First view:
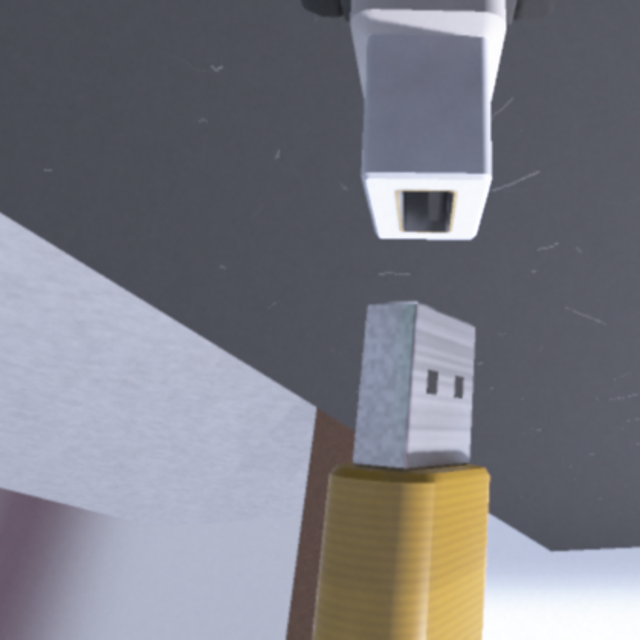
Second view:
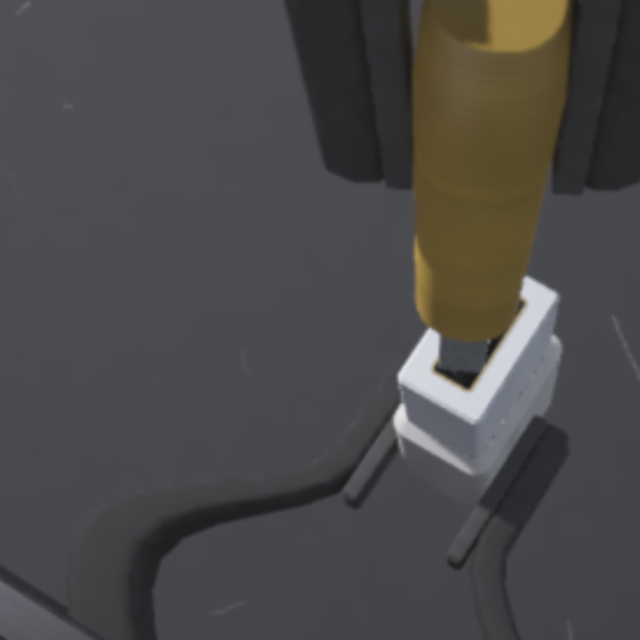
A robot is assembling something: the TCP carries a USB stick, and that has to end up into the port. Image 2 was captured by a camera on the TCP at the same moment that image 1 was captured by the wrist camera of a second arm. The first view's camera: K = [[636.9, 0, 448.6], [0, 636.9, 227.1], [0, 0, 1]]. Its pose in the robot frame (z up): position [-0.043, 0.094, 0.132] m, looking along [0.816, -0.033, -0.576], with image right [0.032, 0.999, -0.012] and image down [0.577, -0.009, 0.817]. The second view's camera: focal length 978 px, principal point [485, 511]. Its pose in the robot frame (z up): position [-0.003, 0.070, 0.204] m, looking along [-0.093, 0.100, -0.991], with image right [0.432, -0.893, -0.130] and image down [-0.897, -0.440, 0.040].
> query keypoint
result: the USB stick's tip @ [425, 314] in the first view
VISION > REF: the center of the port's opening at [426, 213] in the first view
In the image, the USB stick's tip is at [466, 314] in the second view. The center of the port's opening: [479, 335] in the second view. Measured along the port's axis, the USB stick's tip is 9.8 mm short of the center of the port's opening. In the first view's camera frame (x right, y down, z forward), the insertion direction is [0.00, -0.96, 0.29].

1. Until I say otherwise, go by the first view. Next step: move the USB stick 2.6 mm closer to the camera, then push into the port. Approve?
Not yet. That move goes the wrong way. Tilt the USB stick's tail end 3° right, pivoting on its leading end. Turn it 26° clockwise, as seen from its tail end. Move the USB stick 2.6 mm farther from the camera. Then guide it straight in.

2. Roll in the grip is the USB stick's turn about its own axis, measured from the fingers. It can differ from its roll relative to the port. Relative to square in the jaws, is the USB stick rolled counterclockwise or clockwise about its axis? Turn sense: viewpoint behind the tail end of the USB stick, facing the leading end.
clockwise
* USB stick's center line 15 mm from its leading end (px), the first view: [412, 507]
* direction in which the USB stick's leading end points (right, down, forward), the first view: [0.06, -0.96, 0.29]
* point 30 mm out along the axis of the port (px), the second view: [481, 178]
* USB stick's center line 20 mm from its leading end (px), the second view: [476, 210]
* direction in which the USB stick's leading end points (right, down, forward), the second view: [-0.06, 0.22, 0.97]
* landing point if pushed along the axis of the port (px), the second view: [466, 354]
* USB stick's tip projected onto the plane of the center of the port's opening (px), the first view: [427, 204]
